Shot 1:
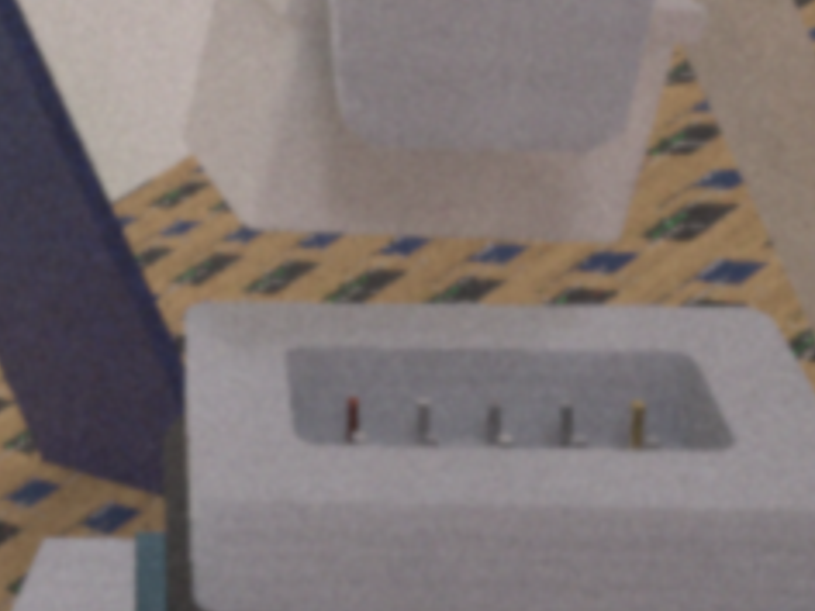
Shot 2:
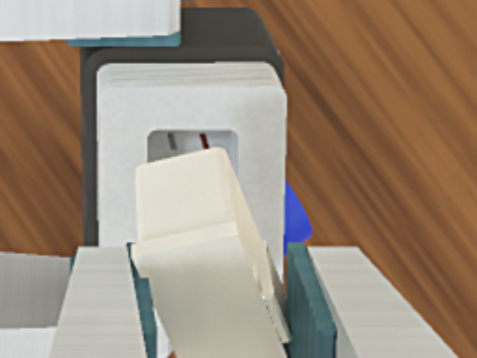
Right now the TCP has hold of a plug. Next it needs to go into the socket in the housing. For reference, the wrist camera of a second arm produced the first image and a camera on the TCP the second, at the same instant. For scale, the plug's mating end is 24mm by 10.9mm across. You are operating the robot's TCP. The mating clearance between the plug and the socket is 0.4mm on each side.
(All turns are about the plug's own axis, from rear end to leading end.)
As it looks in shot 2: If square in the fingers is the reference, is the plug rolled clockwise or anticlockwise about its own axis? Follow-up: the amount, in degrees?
Anticlockwise, 19.7°
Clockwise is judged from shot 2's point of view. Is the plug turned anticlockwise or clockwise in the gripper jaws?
Anticlockwise
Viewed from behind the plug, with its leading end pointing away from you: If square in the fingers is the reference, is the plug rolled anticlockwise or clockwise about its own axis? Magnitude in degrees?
Anticlockwise, 19.7°
